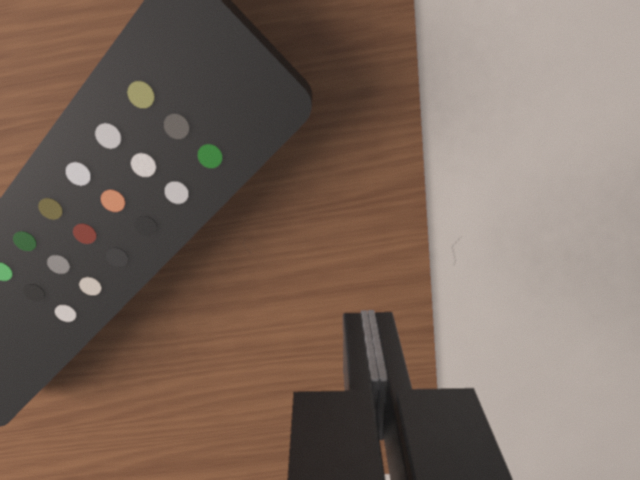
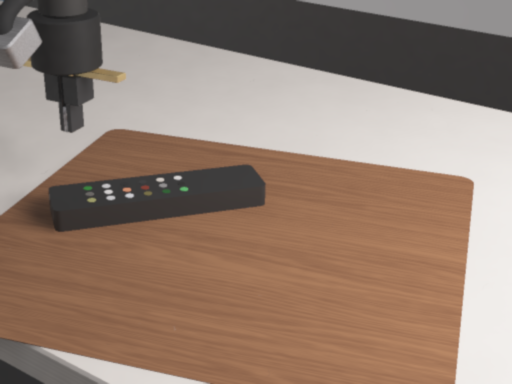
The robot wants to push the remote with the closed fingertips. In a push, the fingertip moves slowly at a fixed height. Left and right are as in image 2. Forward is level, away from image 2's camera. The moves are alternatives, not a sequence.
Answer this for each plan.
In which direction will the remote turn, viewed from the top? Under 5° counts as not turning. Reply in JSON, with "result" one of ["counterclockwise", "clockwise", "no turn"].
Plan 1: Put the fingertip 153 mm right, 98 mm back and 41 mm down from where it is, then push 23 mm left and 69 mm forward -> {"result": "counterclockwise"}
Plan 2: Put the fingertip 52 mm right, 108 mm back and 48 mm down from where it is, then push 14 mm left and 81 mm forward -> {"result": "clockwise"}
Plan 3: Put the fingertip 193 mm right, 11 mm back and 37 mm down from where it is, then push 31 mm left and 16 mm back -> {"result": "no turn"}
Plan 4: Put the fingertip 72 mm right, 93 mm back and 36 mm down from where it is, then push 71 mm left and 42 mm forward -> {"result": "clockwise"}
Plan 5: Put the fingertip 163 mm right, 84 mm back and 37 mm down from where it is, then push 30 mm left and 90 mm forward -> {"result": "counterclockwise"}
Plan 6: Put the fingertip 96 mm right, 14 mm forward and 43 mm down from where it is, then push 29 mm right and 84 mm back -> {"result": "clockwise"}
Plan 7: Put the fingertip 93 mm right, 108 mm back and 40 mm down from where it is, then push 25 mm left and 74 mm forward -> {"result": "clockwise"}
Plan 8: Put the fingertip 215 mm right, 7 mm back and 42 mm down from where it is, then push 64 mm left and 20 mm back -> {"result": "no turn"}
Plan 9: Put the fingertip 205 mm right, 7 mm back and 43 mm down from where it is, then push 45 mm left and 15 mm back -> {"result": "no turn"}
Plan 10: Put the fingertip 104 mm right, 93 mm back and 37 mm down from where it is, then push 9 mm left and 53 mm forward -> {"result": "counterclockwise"}
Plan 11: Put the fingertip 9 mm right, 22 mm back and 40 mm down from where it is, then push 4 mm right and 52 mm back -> {"result": "counterclockwise"}
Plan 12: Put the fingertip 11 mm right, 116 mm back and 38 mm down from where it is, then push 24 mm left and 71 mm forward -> {"result": "clockwise"}
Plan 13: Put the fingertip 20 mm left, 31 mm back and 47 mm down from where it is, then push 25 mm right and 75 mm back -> {"result": "counterclockwise"}
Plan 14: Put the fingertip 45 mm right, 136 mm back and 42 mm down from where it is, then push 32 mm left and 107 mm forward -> {"result": "clockwise"}
